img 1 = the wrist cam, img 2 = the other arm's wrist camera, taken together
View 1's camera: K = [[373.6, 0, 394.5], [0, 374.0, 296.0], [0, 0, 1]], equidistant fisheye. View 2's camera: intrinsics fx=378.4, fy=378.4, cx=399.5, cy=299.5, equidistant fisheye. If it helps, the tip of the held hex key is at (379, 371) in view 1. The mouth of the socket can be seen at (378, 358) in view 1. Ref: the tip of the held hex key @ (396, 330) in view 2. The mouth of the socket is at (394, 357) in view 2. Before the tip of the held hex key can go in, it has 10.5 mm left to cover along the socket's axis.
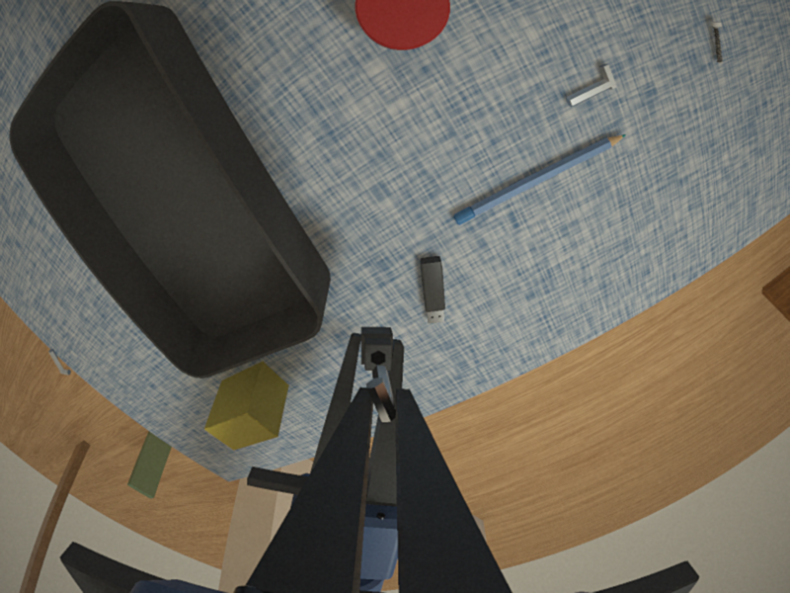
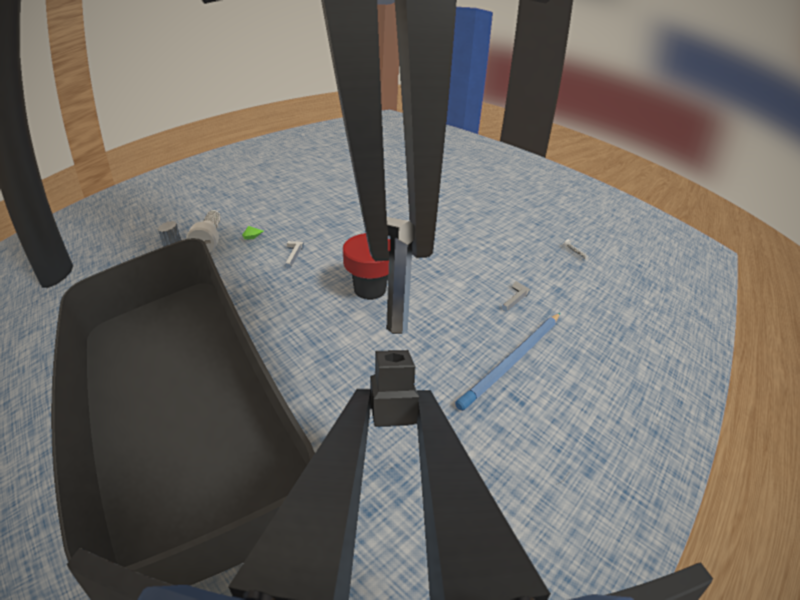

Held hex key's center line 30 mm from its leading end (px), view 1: (385, 406)
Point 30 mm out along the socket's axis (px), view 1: (382, 387)
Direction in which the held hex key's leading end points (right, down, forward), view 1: [-0.11, -0.23, 0.97]
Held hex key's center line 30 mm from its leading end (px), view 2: (401, 237)
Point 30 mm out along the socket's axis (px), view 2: (398, 270)
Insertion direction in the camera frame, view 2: [-0.04, 0.96, 0.29]
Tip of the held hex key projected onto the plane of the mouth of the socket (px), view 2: (395, 360)
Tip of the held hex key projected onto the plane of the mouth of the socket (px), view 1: (378, 362)
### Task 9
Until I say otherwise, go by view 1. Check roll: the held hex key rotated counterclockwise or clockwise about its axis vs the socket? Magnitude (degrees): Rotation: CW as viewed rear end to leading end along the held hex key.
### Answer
Counterclockwise, 22.6°
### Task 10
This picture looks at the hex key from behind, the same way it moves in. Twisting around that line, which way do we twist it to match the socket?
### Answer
Clockwise.
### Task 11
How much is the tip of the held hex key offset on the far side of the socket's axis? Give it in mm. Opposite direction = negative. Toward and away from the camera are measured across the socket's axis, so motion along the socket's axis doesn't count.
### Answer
2
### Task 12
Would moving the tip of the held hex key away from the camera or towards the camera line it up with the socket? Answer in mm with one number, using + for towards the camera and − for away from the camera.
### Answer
2
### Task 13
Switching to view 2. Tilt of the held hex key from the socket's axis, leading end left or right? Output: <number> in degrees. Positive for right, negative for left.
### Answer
-0.5
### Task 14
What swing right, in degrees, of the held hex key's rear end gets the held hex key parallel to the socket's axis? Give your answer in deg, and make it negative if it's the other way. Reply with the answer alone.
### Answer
-0.5
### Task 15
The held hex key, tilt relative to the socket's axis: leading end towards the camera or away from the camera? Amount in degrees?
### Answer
Away, 0.6°
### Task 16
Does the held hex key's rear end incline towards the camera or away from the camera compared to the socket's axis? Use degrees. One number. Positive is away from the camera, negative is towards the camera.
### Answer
-0.6
